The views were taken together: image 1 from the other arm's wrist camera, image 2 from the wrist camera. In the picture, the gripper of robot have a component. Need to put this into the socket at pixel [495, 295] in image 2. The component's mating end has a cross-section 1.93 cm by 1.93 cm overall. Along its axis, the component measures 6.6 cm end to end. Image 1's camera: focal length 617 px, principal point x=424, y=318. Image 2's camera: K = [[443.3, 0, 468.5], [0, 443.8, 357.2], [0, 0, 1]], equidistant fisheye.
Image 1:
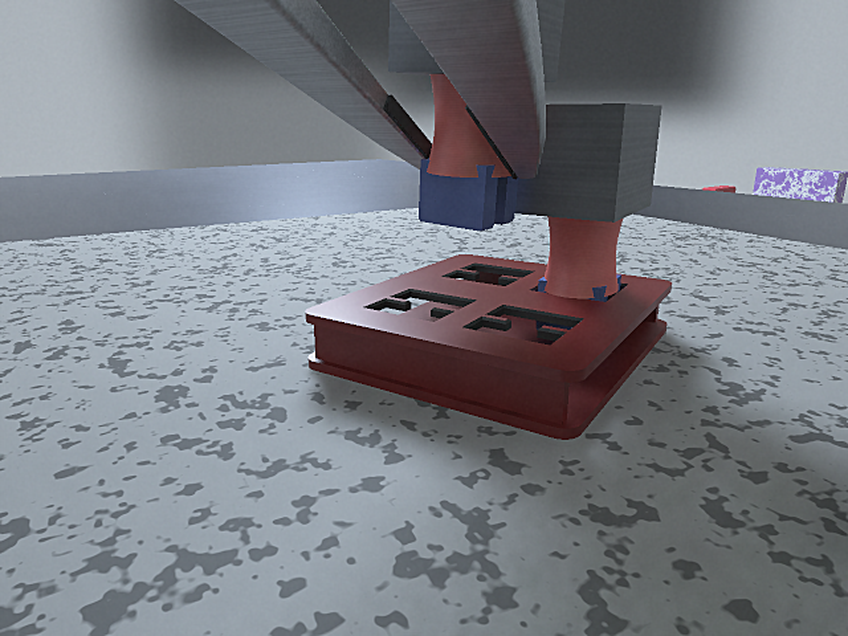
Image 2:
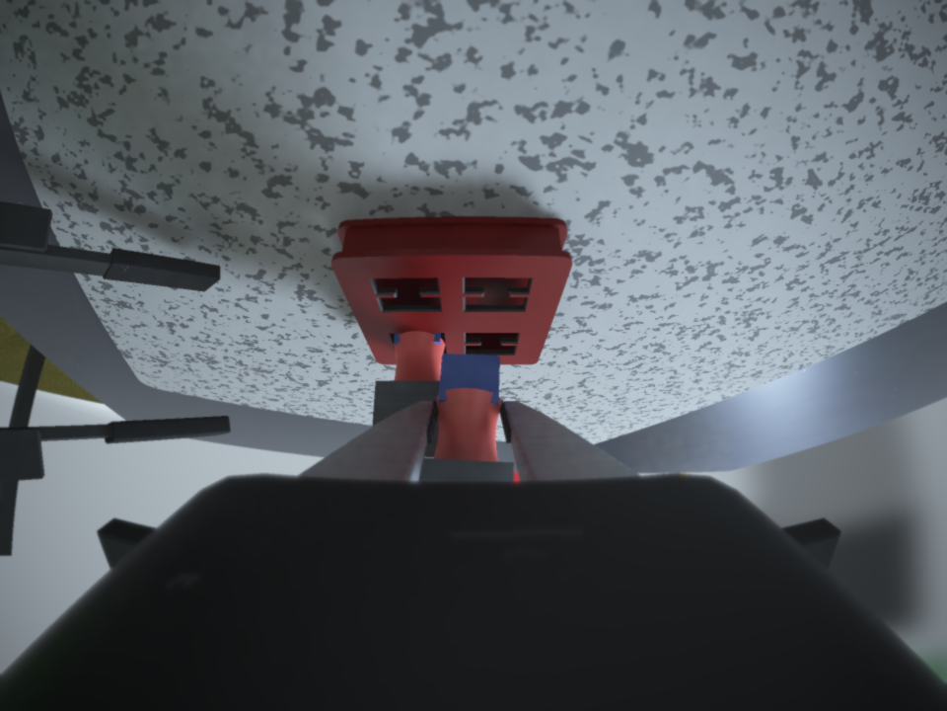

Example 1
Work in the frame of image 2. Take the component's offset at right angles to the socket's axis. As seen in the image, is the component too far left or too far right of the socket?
Too far left
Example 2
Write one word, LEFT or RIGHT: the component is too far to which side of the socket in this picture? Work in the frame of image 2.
LEFT
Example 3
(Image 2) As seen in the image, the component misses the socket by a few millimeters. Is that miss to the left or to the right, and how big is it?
To the left, 9.2 mm
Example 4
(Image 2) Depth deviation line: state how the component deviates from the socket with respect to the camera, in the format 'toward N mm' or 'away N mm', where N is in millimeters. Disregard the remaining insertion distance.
away 9.3 mm
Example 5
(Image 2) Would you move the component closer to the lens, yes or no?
Yes
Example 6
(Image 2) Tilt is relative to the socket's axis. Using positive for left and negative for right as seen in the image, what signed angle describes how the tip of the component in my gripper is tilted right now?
-3°
